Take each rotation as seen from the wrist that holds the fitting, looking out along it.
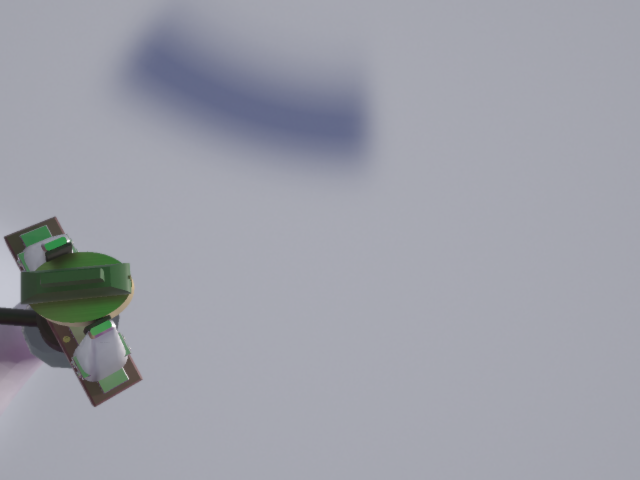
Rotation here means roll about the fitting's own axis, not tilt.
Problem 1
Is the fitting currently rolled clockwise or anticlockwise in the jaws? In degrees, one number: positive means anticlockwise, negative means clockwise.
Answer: 23
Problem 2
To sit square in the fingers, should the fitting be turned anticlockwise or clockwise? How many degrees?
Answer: 23° clockwise
